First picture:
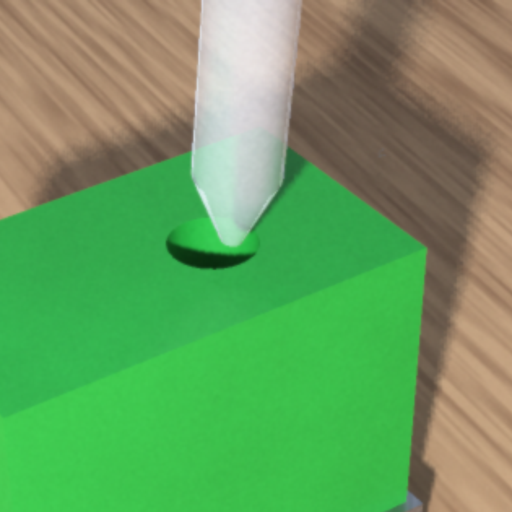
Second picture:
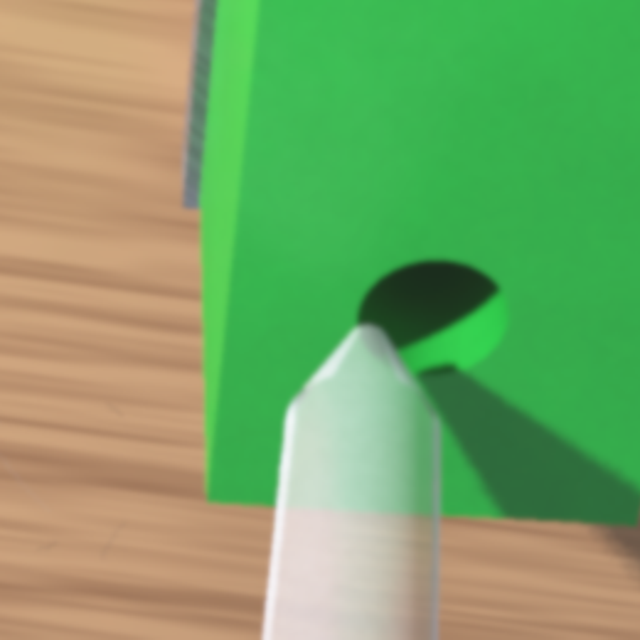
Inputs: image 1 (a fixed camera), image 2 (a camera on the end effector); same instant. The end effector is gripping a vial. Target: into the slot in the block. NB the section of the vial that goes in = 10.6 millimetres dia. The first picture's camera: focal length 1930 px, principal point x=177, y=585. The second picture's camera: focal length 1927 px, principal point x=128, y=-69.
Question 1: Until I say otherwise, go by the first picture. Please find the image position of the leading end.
x=231, y=239
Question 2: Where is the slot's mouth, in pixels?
x=212, y=242
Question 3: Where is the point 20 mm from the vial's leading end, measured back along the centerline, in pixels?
x=243, y=96
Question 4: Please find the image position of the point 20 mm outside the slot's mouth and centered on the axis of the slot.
x=211, y=93
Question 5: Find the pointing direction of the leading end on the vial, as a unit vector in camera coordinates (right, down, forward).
[-0.04, 0.65, 0.76]
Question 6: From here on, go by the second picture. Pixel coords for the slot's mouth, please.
x=432, y=318
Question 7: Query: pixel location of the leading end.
x=368, y=339
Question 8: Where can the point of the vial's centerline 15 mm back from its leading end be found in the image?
x=359, y=487
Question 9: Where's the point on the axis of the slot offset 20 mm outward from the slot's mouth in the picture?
x=467, y=520
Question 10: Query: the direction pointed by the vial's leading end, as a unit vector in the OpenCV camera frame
[0.15, -0.48, 0.87]
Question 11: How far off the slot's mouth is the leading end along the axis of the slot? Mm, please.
4 mm
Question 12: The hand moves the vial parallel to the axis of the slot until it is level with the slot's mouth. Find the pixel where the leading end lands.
x=364, y=306
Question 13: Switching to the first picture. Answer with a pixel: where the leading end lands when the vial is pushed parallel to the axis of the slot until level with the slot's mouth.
x=231, y=264
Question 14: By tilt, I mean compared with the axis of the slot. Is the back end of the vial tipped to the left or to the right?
right
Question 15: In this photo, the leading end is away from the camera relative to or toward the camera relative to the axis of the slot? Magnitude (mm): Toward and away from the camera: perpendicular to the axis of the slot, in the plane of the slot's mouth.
Toward, 5 mm
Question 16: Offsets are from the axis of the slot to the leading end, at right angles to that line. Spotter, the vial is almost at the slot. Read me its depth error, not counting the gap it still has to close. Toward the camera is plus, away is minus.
+5 mm
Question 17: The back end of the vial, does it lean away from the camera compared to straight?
No
